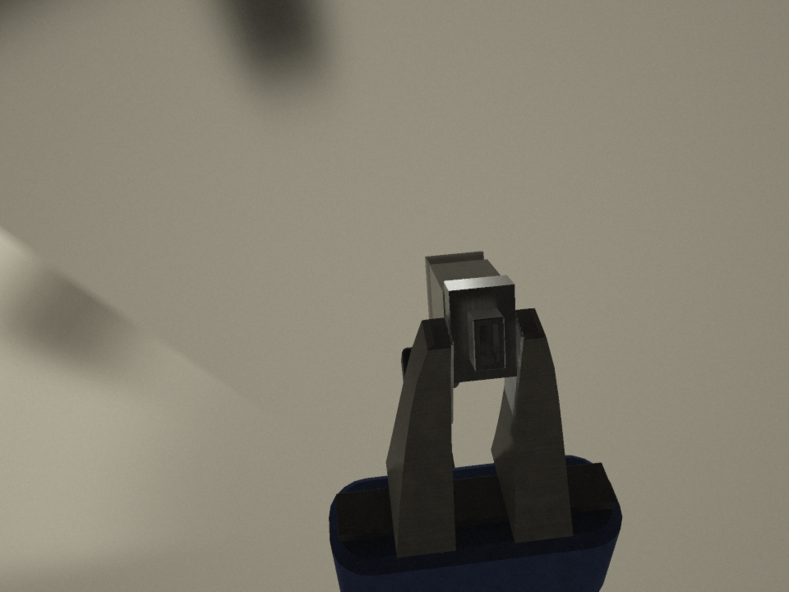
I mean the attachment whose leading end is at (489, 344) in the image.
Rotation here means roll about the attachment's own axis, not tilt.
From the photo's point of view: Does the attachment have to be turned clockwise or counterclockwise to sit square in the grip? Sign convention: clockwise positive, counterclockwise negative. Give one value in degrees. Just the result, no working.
-0.4
